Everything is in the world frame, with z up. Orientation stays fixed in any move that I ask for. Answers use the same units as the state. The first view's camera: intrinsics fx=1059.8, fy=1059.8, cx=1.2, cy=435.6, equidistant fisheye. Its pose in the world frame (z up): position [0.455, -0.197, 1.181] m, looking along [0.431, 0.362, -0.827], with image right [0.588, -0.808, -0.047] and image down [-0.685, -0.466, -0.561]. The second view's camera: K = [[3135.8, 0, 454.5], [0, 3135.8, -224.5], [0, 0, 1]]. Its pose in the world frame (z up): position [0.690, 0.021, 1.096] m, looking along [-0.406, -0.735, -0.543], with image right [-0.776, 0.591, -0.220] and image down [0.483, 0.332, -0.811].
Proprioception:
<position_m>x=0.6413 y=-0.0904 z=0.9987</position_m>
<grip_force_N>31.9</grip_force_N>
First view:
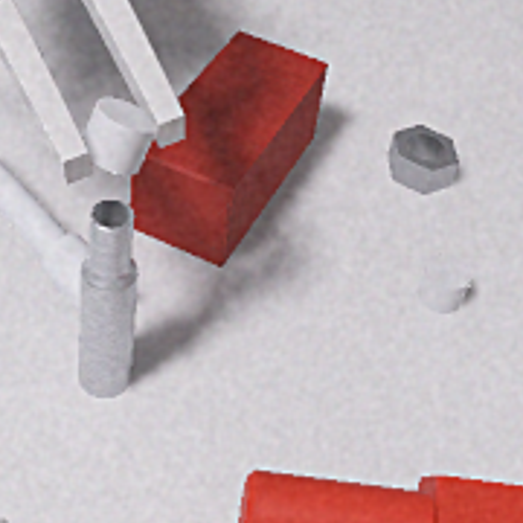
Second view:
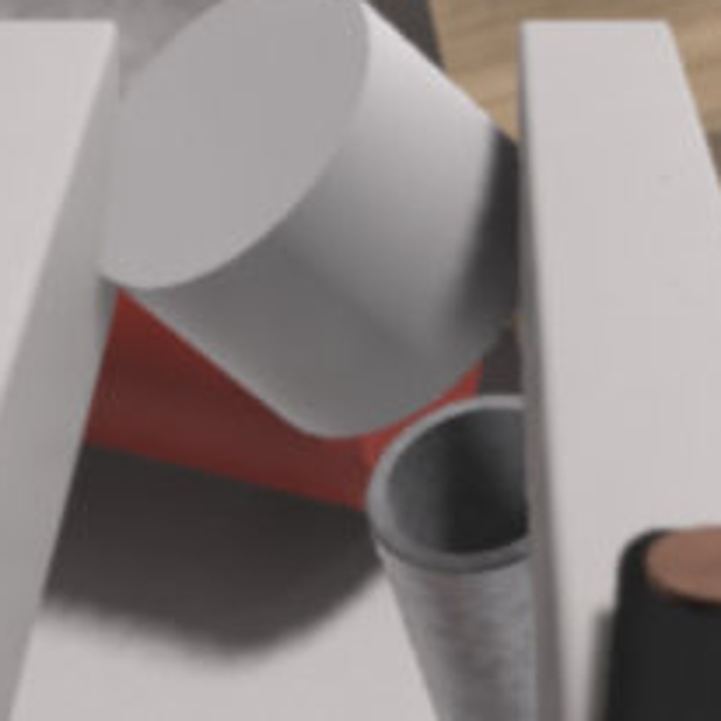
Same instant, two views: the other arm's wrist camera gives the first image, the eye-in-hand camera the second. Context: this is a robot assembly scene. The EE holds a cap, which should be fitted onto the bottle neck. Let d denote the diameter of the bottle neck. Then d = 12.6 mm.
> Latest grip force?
31.9 N
